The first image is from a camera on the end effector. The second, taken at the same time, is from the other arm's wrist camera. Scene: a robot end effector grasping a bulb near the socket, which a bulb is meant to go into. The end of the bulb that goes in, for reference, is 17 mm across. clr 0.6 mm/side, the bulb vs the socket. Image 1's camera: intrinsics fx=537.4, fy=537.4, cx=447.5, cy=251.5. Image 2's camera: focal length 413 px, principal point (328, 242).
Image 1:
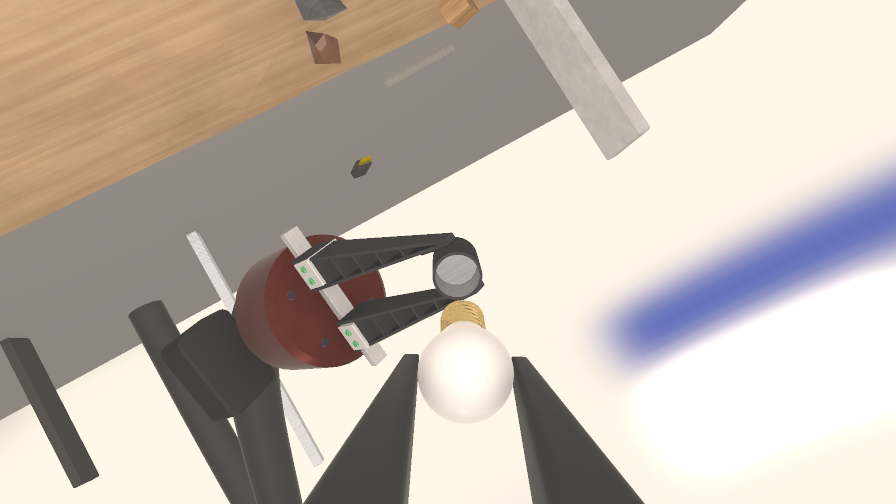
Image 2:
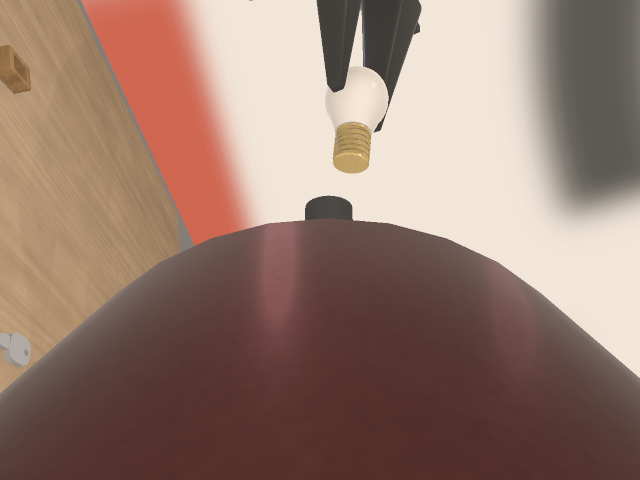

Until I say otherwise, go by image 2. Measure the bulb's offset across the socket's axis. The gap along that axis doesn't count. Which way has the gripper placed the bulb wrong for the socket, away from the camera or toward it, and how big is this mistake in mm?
Toward the camera, 4.3 mm.
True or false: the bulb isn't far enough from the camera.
True
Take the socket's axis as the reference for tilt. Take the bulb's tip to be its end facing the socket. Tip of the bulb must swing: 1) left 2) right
2
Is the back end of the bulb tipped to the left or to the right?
right
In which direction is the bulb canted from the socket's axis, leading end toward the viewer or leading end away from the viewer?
Away
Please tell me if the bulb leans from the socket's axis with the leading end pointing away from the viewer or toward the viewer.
Away
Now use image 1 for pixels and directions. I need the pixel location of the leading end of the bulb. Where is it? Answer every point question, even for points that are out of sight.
(462, 318)
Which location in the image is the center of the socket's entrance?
(457, 276)
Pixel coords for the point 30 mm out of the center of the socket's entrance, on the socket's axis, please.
(460, 300)
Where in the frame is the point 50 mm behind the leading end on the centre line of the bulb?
(467, 400)
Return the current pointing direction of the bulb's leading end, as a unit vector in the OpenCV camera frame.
[0.00, -0.37, 0.93]
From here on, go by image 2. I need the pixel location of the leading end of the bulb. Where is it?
(350, 164)
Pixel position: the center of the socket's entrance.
(328, 208)
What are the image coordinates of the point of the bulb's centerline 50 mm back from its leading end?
(358, 77)
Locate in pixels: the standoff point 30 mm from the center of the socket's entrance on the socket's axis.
(328, 153)
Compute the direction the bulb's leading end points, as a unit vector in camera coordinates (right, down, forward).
[-0.10, 0.93, -0.37]
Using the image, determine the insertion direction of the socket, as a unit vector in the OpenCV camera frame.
[0.00, 0.90, -0.44]
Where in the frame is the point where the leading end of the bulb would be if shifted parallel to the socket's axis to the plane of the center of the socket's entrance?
(351, 203)
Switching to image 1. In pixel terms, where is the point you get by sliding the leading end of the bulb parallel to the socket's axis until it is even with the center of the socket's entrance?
(460, 300)
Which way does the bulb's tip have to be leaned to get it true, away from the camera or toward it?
Away
